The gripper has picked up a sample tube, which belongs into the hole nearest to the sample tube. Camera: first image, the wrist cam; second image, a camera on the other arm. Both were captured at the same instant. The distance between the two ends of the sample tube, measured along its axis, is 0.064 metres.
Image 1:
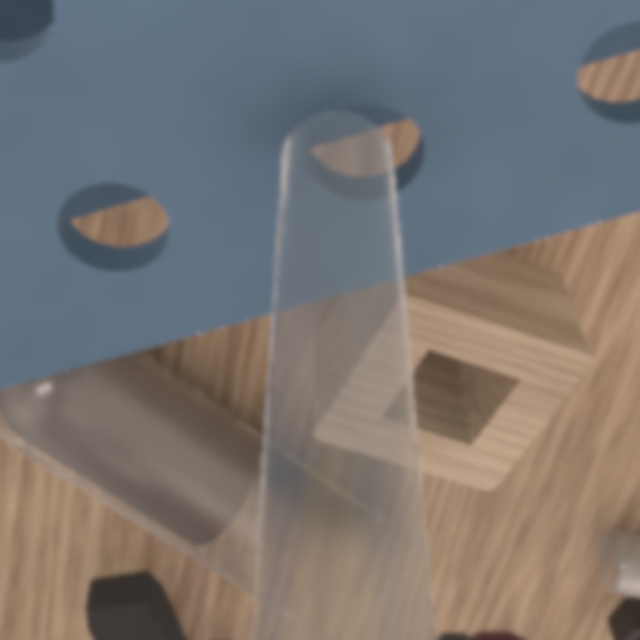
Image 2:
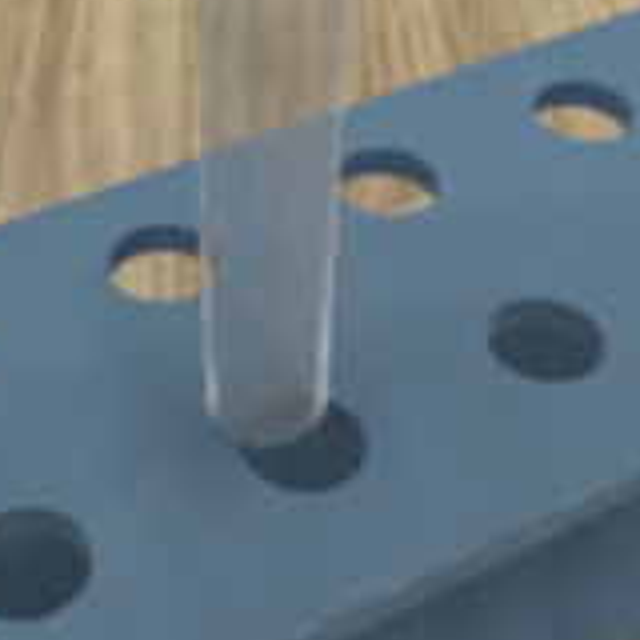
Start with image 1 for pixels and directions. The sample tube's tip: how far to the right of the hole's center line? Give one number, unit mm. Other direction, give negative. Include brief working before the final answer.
Leading end at (337, 151), hole at (366, 153)
Gap along the axis ≈ 3.1 mm
Pushed straight in, it lands at (335, 133)
Its miss has a component of 28.3 px to the left
Scale that way ≈ 9.84 px/mm
Offset = 28.3 / 9.84 = 2.9 mm
Answer: -2.9

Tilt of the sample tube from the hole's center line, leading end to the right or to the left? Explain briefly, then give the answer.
Leading end at (337, 151)
30 mm back along its center line: (340, 414)
If it were straight, that would be at (356, 404)
The difference has a component of 17.3 px to the left
At about 13.99 px/mm, that's 17.3 / 13.99 = 1.2 mm
Its rear end leans asin(1.2 / 30) = 2° that way, so its leading end points to the right
Answer: right

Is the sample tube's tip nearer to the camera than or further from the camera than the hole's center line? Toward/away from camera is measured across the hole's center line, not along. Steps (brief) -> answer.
Image 1: leading end at (337, 151), hole at (366, 153)
Image 2: leading end at (266, 403), hole at (303, 442)
Let g be the gap along the axis, d the offset away from image 1's camera, and s the offset to the right in image 1
s ≈ -2.9 mm
In image 1 it looks -0.5 mm out along the axis: 0.6 g + 0.8 d + 0.02 s = -0.5
In image 2 it looks 3.2 mm out along the axis: 0.65 g - 0.71 d + 0.28 s = 3.2
Solving: g = 3.1 mm, d = -2.8 mm
Answer: nearer

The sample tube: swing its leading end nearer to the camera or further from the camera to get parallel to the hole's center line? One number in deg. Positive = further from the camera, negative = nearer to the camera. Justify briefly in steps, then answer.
Leading end at (337, 151)
30 mm back along its center line: (340, 414)
If it were straight, that would be at (356, 404)
The difference has a component of 8.5 px further from the camera
At about 9.93 px/mm, that's 8.5 / 9.93 = 0.9 mm
Its rear end leans asin(0.9 / 30) = 2° that way, so its leading end points nearer to the camera
Answer: 2

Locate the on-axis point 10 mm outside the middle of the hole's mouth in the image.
(374, 218)

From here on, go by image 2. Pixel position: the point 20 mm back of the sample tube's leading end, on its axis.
(267, 247)

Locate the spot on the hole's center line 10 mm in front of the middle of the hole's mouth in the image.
(310, 368)

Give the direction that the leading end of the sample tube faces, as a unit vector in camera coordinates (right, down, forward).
[0.03, 0.68, 0.73]

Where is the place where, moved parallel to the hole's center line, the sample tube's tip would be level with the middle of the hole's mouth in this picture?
(265, 425)
